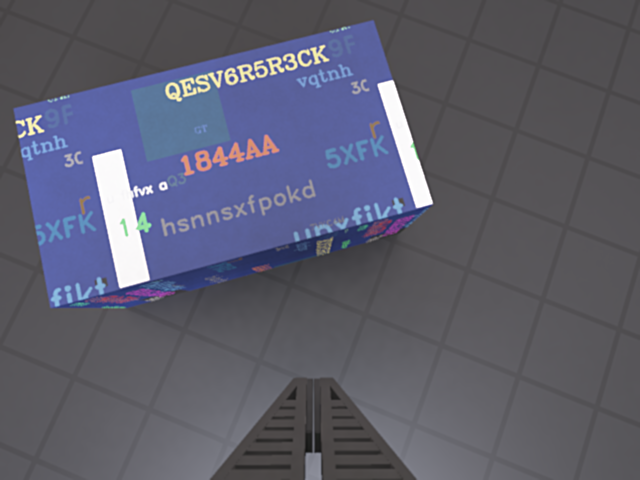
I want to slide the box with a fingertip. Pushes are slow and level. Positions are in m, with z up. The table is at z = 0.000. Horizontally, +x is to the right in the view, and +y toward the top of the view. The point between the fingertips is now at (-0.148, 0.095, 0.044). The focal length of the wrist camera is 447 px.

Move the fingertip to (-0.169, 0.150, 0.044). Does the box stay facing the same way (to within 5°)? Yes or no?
Yes
